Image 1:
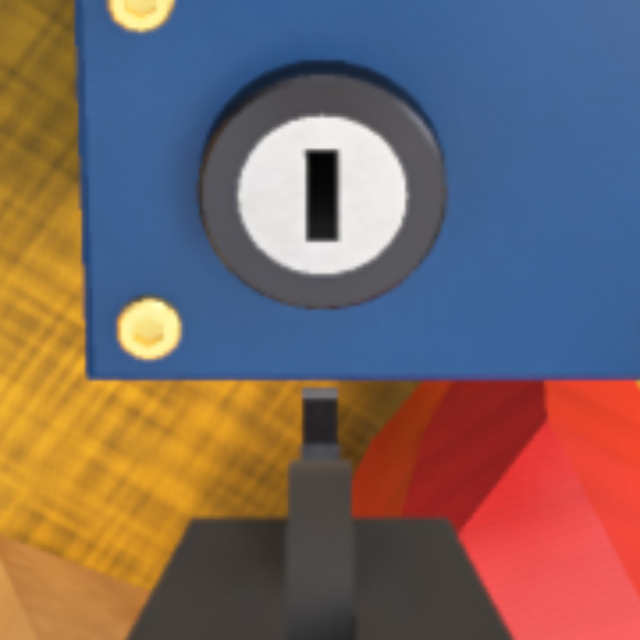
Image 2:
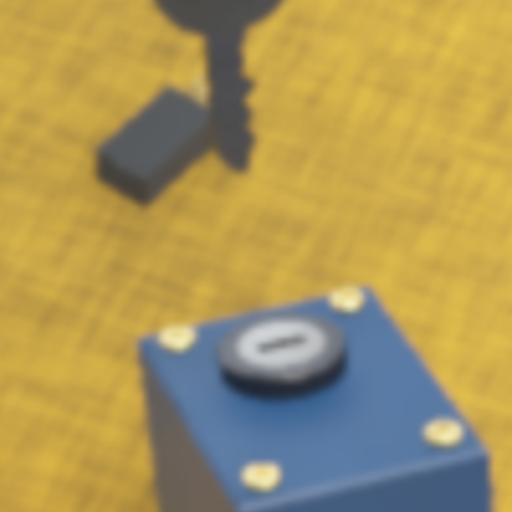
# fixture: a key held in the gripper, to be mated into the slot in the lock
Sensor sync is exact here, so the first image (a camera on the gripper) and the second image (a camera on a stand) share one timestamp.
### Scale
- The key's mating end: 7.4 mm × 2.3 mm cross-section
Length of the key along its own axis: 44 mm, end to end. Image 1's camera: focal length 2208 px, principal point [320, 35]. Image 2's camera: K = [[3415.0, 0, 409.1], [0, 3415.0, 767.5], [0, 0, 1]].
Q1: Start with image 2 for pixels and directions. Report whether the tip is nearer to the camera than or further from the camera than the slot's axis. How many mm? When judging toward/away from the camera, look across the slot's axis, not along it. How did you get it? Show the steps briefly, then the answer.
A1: Image 2: tip at [241, 169], slot at [281, 343]
Image 1: tip at [319, 402], slot at [322, 195]
Let g be the gap along the axis, d the offset away from image 2's camera, and s the offset to the right in image 2
s ≈ -3.3 mm
In image 2 it looks 26.2 mm out along the axis: 0.87 g + 0.49 d = 26.2
In image 1 it looks -0.2 mm across the axis (right is positive): -0.97 d + 0.25 s = -0.2
Solving: g = 30.5 mm, d = -0.6 mm
Answer: Nearer, 0.6 mm
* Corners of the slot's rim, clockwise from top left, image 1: [304, 148], [340, 148], [339, 242], [305, 242]
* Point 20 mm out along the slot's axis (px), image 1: [322, 294]
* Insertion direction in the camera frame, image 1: [0.00, -0.28, 0.96]
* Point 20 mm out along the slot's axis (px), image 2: [270, 227]
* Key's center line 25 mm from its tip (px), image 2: [225, 12]
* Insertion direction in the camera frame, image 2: [0.06, 0.80, 0.60]
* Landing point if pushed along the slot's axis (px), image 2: [260, 348]
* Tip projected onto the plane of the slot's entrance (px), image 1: [319, 235]
